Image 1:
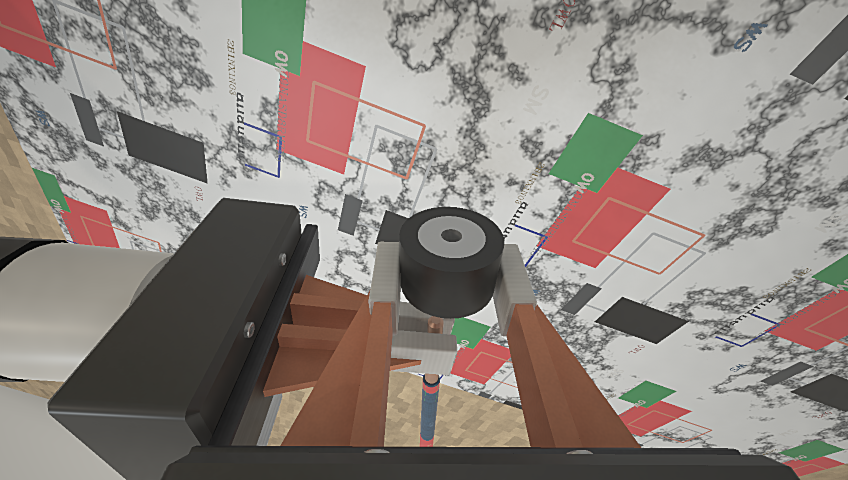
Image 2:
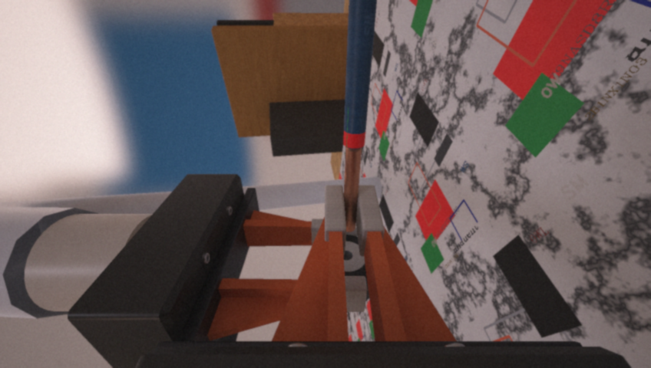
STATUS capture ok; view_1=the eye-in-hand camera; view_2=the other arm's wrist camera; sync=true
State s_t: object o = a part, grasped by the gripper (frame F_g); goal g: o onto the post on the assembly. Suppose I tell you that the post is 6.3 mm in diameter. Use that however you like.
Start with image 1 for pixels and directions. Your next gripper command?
Shift the part 2.9 mm left. Then guide it straight on.
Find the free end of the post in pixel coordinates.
(435, 319)
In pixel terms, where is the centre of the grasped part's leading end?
(447, 282)
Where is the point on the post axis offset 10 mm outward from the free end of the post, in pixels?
(437, 303)
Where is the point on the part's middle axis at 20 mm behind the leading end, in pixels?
(451, 238)
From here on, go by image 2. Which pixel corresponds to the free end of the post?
(348, 229)
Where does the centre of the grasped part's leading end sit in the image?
(346, 255)
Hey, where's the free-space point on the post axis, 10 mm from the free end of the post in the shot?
(347, 244)
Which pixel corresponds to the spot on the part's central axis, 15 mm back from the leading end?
(345, 273)
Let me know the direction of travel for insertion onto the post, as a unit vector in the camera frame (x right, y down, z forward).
[0.00, -0.84, -0.54]
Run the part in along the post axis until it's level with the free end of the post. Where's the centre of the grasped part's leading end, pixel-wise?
(348, 225)
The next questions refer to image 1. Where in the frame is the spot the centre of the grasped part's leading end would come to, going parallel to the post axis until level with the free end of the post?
(443, 320)
